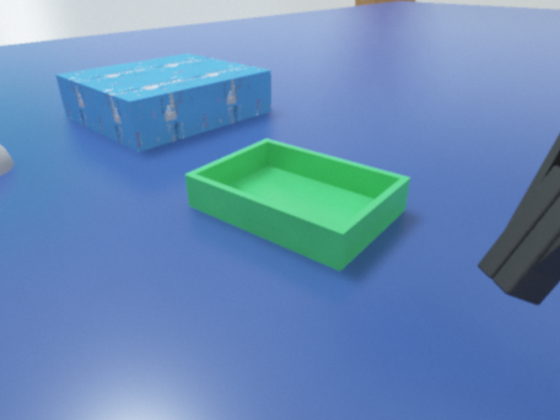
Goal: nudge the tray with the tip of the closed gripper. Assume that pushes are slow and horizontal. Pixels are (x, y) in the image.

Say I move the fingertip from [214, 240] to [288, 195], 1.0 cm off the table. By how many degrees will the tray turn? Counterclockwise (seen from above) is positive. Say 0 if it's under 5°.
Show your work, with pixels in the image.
In the image, it goes mostly right.
The center of mass is at [296, 197]. Projected to the push's height, it's at [296, 192].
The push's line passes through the center of mass.
Pushing right, through the center of mass, slides it with almost no turn.
Answer: 0
